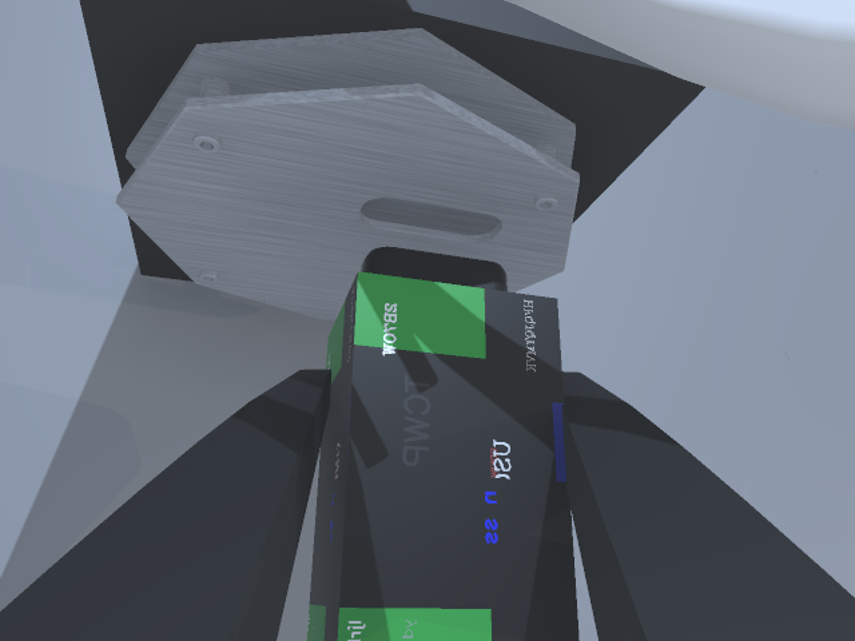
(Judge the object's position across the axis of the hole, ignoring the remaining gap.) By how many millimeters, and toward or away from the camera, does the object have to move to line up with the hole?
2.7 mm away from the camera.
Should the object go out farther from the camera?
Yes
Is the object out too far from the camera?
No
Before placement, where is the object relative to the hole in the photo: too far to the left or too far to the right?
It's too far to the right.
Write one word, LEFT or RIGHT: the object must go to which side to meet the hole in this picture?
LEFT
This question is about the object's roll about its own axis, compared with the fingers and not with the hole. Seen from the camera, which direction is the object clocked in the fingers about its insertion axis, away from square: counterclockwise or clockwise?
clockwise
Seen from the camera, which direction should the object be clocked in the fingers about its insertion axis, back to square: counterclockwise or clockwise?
counterclockwise
